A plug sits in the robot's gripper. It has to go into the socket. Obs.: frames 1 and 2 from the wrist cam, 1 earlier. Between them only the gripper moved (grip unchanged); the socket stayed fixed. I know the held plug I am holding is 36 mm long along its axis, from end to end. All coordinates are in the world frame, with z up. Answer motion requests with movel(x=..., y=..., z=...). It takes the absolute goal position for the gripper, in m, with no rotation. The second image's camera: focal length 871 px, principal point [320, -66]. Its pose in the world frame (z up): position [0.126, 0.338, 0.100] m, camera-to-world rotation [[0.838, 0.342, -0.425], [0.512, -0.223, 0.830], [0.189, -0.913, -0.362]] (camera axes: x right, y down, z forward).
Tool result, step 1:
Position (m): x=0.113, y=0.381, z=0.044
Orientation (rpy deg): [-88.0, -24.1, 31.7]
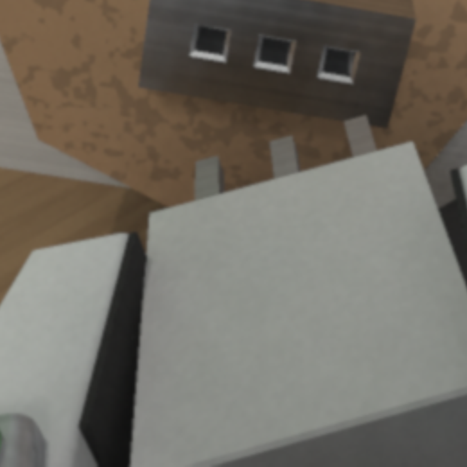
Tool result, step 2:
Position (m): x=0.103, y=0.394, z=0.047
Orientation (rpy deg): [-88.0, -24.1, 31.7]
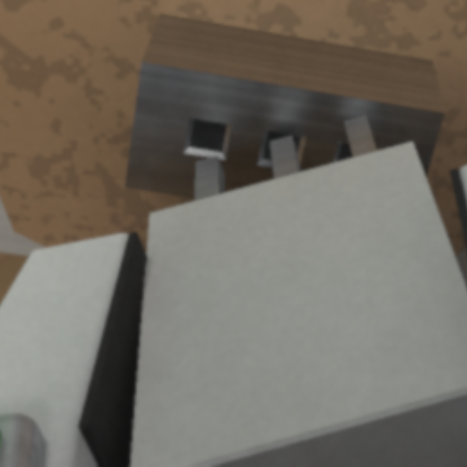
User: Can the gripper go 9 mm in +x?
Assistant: movel(x=0.112, y=0.394, z=0.047)

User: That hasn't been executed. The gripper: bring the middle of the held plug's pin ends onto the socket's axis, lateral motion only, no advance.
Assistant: movel(x=0.103, y=0.394, z=0.046)

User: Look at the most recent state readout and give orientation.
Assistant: [-88.0, -24.1, 31.7]
